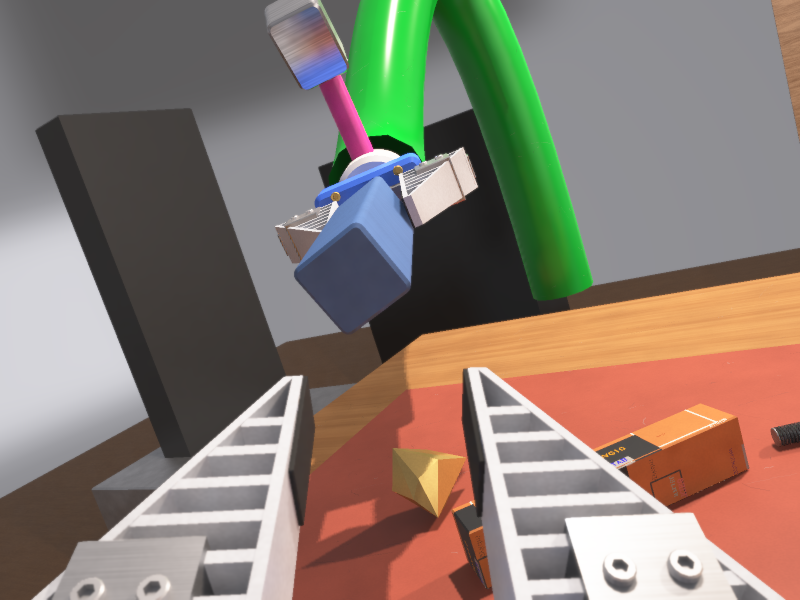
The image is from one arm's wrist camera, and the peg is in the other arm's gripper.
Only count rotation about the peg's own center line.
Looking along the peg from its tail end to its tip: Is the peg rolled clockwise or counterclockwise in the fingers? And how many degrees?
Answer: 16.4° clockwise

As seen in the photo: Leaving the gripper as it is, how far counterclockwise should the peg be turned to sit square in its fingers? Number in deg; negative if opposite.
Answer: -16.4

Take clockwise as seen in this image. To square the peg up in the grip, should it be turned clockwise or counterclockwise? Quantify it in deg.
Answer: 16.4° clockwise

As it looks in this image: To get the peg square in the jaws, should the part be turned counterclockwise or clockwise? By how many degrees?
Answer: 16.4° clockwise
